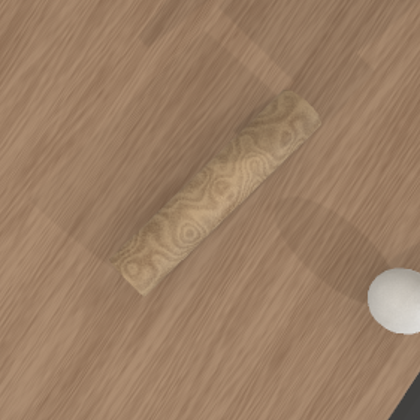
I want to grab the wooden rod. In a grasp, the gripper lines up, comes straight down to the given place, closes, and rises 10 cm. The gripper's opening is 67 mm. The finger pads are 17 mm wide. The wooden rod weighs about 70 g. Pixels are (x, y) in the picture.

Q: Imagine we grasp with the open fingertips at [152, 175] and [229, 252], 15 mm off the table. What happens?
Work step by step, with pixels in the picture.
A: Way in: clear.
The fingers overlap it by 16 mm from their tips.
Width at the pads: 31 mm
Once gripped, the pads press on it about 5° from head-on.
Weight: about 70 g
Center of mass: [214, 192], 19 mm horizontally from the middle of where it's gripped
The pads can hold that.
Answer: It's held firmly, and lifts cleanly.
